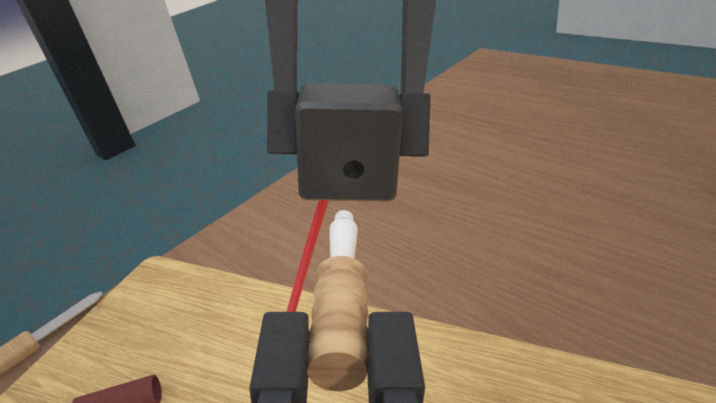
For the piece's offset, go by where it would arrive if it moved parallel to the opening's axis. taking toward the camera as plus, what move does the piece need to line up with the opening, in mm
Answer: +10.9 mm
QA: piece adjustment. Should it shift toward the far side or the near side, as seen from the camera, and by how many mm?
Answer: Near side, 10.9 mm
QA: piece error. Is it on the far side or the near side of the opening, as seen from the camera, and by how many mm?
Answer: Far side, 10.9 mm
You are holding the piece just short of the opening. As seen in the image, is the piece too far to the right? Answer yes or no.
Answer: No
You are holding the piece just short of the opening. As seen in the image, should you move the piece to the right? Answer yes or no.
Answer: Yes
